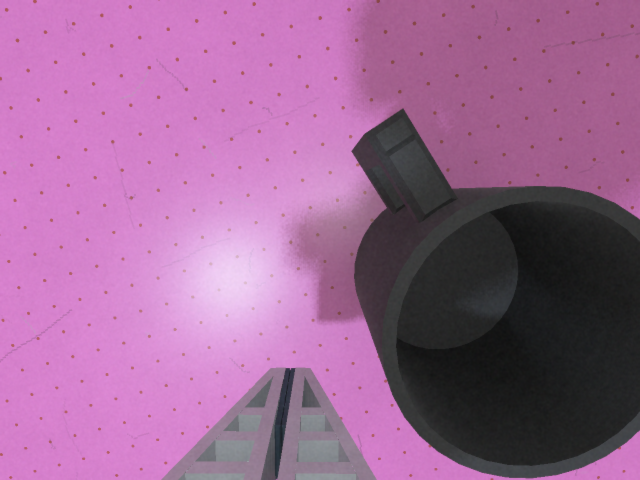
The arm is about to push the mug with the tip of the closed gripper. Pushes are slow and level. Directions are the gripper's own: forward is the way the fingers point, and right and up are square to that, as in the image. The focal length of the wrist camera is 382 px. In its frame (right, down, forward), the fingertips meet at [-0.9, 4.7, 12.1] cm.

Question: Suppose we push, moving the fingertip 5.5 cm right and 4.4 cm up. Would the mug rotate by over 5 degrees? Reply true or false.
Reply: true

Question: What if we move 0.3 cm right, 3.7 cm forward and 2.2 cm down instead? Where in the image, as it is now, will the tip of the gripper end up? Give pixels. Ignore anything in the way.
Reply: [304, 391]

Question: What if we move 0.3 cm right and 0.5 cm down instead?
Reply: [300, 404]

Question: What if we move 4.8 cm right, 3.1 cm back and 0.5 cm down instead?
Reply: [482, 476]
